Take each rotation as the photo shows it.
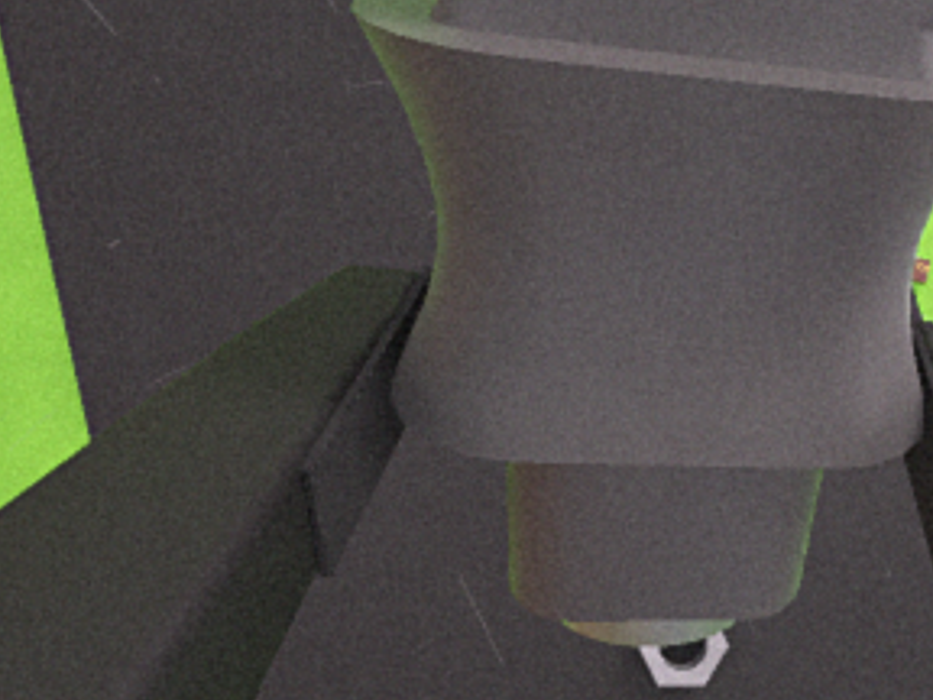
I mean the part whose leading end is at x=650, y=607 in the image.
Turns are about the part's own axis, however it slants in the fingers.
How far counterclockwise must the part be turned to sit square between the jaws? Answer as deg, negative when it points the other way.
-5
